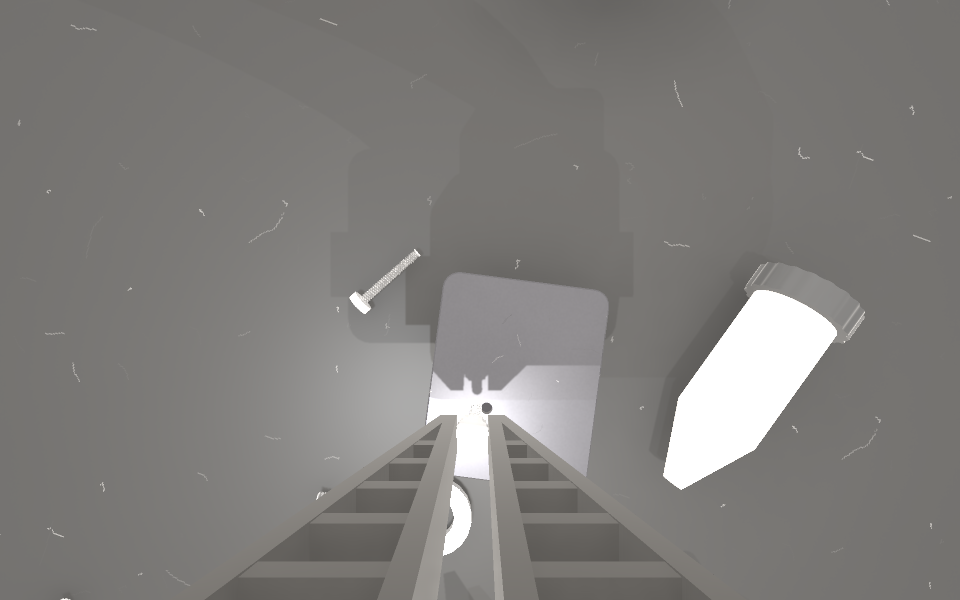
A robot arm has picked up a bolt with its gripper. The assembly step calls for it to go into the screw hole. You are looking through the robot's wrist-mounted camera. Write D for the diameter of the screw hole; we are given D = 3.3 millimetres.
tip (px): [476, 407]
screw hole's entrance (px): [486, 408]
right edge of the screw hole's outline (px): [492, 408]
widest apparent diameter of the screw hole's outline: 12 px
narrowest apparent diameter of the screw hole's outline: 12 px
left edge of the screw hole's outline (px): [480, 408]
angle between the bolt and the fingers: 1.6 deg
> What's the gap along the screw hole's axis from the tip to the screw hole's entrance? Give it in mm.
Unclear when looking along the axis: roughly 5 to 21 mm. A look from the side would settle it.
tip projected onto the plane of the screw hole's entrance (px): [476, 399]
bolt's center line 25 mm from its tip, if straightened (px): [475, 432]
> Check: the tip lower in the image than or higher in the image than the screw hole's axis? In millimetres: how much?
higher, 3 mm
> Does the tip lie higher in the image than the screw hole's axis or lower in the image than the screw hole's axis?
higher
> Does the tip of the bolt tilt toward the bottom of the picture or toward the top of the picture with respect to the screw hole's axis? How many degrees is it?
0.0 deg
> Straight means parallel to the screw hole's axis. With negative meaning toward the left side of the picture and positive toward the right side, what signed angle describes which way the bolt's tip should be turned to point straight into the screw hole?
-1.6°
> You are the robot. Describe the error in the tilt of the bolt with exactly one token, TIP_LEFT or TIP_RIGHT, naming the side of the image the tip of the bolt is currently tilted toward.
TIP_RIGHT
